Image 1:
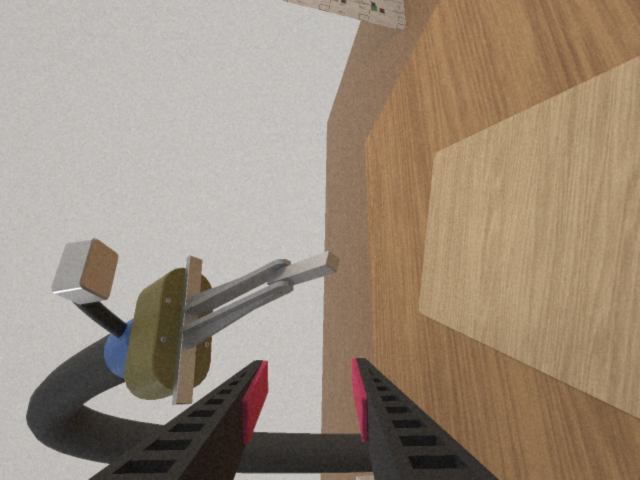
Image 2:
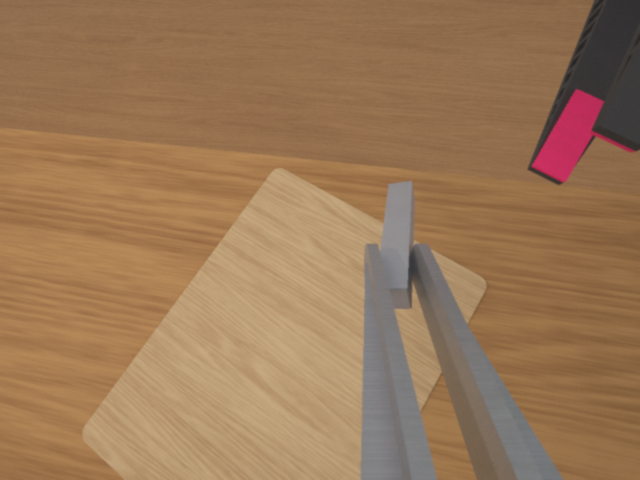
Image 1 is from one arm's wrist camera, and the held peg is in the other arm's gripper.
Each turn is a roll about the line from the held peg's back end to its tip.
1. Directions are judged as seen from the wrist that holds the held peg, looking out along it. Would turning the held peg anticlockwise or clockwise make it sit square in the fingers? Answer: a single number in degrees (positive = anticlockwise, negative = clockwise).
-17
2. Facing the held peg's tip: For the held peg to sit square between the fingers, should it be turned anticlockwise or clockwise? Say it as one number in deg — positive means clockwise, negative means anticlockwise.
-17
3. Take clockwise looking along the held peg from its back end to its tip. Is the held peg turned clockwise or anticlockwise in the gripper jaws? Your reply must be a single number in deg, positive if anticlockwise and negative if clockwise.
17
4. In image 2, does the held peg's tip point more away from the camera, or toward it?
Away
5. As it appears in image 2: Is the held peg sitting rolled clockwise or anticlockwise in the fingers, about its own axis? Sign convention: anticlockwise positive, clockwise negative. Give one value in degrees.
17
